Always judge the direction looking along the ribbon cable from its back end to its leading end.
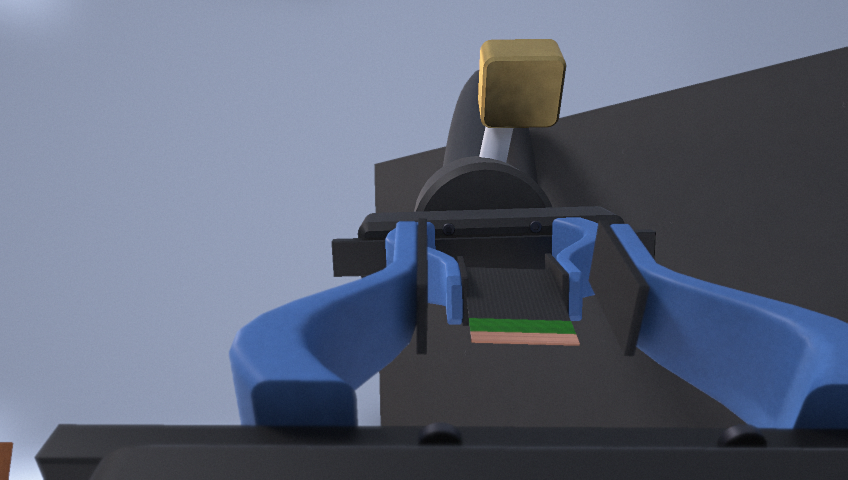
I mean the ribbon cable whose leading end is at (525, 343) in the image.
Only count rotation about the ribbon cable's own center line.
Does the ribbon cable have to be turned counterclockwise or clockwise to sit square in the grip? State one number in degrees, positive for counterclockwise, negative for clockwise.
-4
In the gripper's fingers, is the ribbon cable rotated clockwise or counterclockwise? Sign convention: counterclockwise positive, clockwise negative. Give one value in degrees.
+4
